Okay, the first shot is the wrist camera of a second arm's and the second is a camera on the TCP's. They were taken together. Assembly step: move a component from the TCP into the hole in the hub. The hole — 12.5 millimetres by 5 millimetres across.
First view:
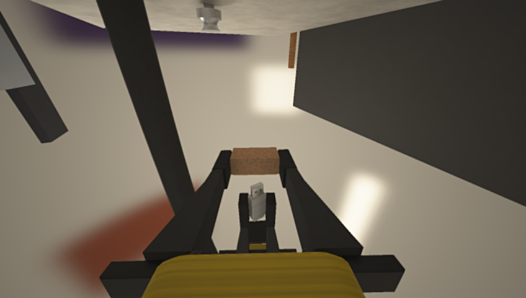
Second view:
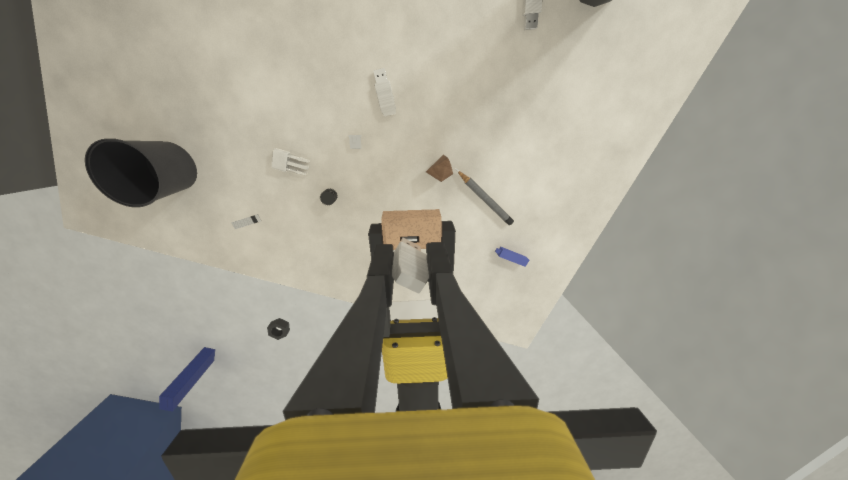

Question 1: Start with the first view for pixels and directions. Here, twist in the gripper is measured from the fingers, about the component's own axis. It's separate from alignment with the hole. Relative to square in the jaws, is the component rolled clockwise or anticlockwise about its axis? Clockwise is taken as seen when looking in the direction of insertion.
clockwise
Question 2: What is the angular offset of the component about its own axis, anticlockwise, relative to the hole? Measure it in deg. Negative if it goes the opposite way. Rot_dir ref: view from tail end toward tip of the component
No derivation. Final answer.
-31
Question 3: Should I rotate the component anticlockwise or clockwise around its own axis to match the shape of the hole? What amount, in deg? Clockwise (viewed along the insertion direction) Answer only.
31° anticlockwise
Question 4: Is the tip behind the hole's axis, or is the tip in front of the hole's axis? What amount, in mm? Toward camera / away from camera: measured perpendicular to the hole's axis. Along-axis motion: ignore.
5.7 mm behind
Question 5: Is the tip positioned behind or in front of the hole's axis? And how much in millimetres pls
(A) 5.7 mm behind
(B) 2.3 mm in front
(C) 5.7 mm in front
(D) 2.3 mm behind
A
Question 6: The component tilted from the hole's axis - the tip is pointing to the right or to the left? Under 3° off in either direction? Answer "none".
none
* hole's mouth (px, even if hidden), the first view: (257, 171)
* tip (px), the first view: (257, 184)
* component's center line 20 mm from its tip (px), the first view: (257, 200)
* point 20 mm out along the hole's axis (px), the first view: (257, 190)
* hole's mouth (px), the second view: (409, 239)
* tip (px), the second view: (410, 244)
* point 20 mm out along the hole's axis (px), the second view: (410, 255)
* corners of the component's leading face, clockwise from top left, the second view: (402, 237), (420, 246), (417, 252), (399, 243)
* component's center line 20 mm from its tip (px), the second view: (410, 259)
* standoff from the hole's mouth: 18.1 mm
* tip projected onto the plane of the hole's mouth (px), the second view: (409, 231)
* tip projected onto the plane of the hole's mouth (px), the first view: (256, 167)
